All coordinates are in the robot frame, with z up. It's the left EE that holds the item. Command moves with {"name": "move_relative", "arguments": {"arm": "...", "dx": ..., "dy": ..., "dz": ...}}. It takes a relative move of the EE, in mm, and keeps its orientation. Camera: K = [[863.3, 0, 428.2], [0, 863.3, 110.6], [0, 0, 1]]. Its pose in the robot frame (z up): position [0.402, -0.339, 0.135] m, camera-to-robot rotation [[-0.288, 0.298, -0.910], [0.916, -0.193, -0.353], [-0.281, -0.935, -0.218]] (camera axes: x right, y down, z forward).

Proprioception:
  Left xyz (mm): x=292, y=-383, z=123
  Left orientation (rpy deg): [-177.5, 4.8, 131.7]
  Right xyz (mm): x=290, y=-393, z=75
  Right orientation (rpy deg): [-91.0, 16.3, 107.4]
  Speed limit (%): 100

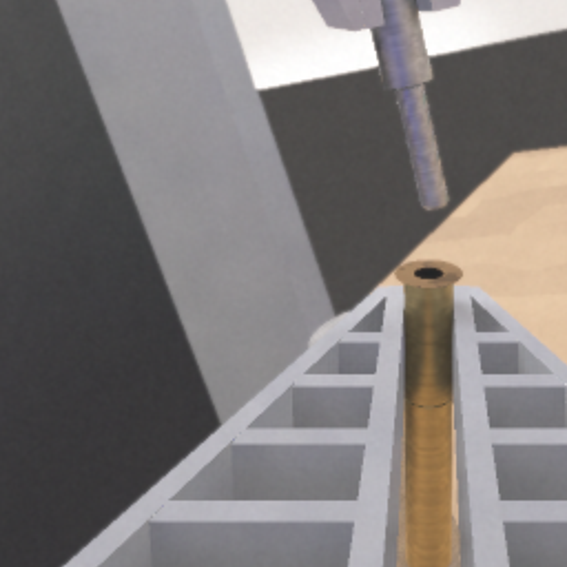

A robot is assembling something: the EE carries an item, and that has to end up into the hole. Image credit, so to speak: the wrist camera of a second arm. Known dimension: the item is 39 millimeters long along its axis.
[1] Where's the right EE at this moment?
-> x=290, y=-393, z=75
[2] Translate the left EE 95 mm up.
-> {"name": "move_relative", "arguments": {"arm": "left", "dx": 0, "dy": 0, "dz": 95}}
